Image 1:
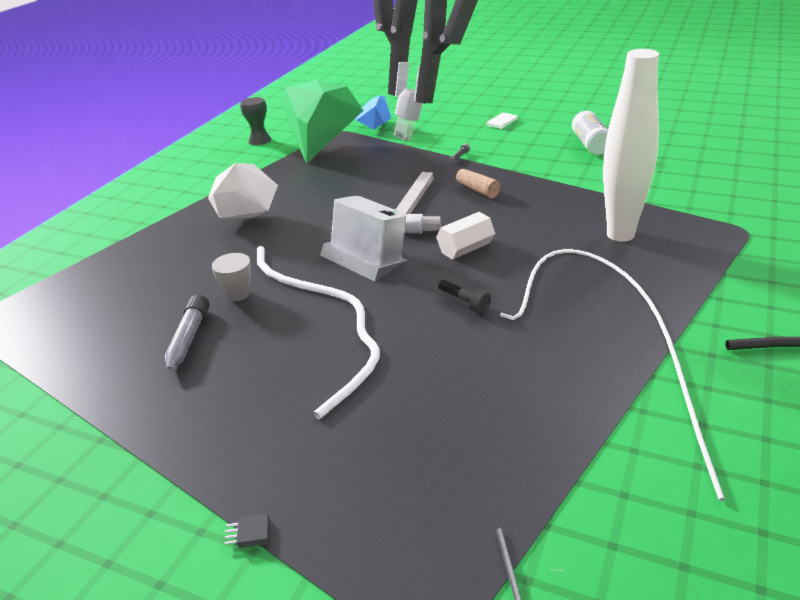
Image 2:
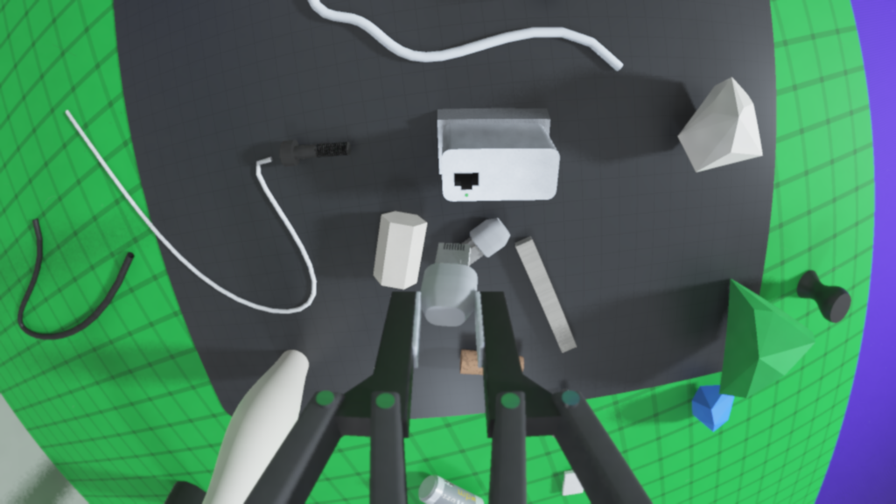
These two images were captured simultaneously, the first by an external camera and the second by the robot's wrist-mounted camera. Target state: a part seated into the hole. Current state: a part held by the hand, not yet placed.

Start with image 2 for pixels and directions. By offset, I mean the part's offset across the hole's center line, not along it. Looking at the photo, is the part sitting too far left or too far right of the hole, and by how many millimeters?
Too far left, 6.5 mm
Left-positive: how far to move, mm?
-6.5 mm
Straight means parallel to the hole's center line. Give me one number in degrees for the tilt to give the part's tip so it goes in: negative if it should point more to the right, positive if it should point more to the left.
+6°
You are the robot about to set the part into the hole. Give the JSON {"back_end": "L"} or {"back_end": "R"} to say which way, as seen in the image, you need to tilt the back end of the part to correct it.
{"back_end": "R"}
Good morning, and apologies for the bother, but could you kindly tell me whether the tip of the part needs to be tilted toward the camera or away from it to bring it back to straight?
Away
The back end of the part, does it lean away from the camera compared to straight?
Yes
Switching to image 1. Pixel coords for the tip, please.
[402, 137]
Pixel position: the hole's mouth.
[387, 213]
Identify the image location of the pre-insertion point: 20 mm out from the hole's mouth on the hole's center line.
[390, 187]
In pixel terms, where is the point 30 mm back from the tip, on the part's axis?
[411, 96]
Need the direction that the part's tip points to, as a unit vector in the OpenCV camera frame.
[-0.22, 0.88, 0.43]
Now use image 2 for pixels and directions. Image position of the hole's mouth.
[466, 179]
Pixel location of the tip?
[454, 250]
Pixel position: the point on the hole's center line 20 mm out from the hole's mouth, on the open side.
[468, 199]
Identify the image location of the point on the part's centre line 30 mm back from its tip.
[446, 308]
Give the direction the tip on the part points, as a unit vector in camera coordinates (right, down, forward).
[0.10, -0.62, 0.78]
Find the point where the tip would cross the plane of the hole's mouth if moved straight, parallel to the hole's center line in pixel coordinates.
[453, 179]
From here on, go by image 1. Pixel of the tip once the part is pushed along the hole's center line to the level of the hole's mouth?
[393, 215]
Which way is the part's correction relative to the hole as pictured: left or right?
Left
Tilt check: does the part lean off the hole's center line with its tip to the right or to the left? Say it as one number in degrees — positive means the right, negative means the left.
-6
